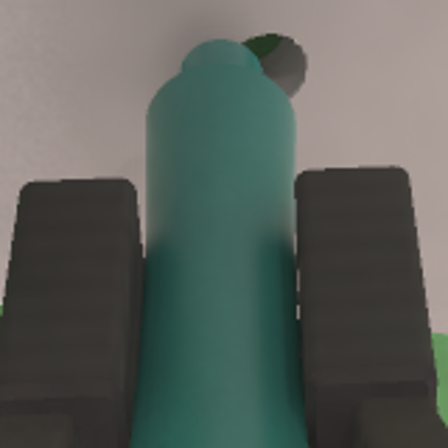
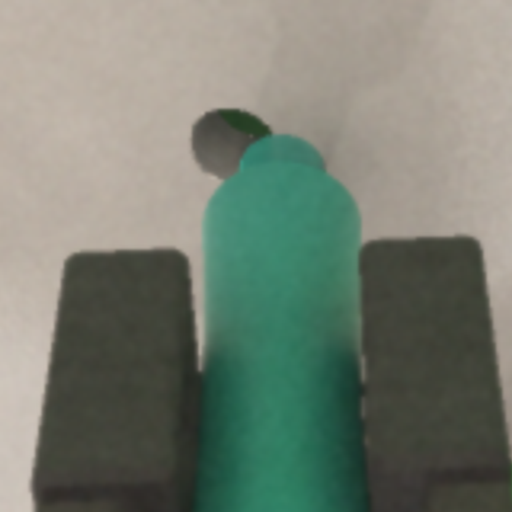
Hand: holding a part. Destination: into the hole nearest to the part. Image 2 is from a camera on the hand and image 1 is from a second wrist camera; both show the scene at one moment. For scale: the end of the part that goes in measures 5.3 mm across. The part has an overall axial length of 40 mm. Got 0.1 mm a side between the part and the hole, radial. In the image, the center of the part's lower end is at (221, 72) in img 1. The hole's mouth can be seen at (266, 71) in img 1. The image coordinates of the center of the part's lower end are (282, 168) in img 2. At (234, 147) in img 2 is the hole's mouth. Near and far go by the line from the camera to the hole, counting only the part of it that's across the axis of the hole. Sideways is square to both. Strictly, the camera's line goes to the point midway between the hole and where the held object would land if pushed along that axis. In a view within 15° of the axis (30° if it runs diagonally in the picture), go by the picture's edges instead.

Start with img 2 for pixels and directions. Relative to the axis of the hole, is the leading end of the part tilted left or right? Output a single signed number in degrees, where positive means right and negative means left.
-11

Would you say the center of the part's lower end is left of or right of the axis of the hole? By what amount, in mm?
Right, 3.2 mm

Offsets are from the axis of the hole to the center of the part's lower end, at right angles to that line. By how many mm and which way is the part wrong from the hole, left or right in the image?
3.2 mm right

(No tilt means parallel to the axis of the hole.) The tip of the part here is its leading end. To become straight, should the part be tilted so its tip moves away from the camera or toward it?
It should be tilted so its tip moves toward the camera.

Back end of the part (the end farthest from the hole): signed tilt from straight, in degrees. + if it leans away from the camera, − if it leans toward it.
-5°
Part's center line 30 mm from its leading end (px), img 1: (220, 383)
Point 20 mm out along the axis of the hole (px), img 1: (346, 251)
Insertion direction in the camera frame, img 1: [-0.27, -0.58, 0.77]
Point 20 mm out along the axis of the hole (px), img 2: (147, 349)
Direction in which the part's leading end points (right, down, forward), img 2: [-0.06, -0.60, 0.80]
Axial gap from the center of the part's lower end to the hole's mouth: 0.6 mm
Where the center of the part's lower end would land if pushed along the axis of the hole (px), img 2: (284, 163)
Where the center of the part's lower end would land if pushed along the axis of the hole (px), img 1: (219, 67)
